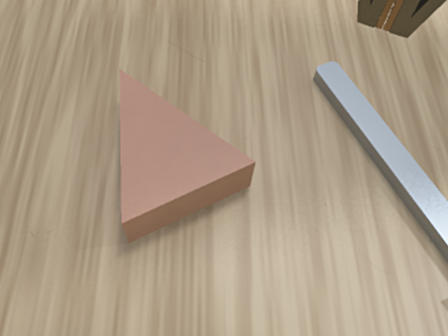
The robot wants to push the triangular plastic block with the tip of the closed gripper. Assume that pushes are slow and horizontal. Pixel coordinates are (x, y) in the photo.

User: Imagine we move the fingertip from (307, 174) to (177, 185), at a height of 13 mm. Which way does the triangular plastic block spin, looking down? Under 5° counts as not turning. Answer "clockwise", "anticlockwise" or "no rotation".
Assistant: clockwise

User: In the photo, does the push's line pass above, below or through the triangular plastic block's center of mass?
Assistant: Below it

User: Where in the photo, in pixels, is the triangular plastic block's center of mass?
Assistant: (165, 158)

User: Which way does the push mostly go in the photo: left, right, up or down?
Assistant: left
